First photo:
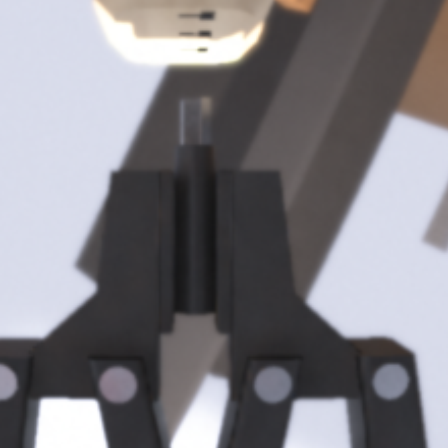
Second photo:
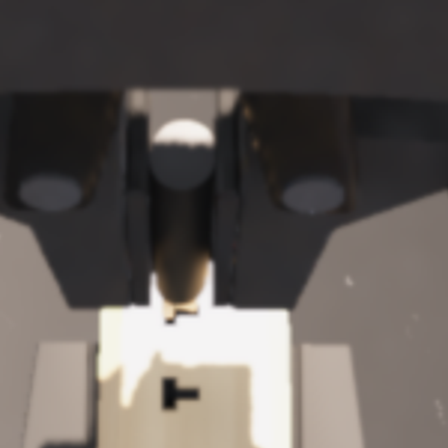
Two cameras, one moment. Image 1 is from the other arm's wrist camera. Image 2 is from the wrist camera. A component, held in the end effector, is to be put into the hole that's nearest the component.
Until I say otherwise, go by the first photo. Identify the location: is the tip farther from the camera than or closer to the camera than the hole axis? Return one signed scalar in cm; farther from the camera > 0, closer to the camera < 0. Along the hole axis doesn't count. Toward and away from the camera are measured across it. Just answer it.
-0.3

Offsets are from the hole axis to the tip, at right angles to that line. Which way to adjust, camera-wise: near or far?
Far.

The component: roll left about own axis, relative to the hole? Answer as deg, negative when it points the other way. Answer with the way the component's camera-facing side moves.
-6

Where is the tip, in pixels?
(195, 99)

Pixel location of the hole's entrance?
(194, 49)

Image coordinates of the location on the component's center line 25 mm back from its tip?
(194, 288)

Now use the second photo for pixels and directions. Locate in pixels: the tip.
(180, 303)

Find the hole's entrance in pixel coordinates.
(181, 310)

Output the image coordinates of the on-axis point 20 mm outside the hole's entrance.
(182, 219)

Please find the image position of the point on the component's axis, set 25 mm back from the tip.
(182, 175)

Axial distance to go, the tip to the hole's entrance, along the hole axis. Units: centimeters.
0.7 cm

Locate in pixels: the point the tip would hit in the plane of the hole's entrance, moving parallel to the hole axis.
(180, 332)

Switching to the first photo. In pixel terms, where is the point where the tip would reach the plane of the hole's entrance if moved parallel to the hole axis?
(195, 45)
